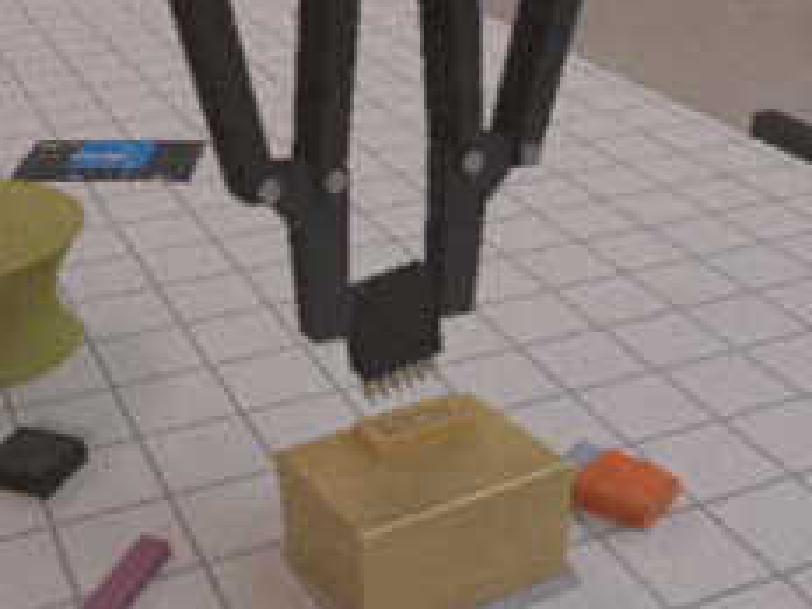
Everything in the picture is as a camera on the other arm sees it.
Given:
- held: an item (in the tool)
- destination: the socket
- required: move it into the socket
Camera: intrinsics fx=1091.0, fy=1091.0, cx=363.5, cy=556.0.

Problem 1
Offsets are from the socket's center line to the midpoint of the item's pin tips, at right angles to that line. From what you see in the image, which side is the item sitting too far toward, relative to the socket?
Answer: The left
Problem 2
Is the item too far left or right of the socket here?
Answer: left
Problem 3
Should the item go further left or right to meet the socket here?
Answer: right
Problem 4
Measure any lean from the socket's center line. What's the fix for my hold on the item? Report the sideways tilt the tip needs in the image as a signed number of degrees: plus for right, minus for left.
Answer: -5°
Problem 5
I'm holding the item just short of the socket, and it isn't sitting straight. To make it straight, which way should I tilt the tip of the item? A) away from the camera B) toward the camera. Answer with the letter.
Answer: B
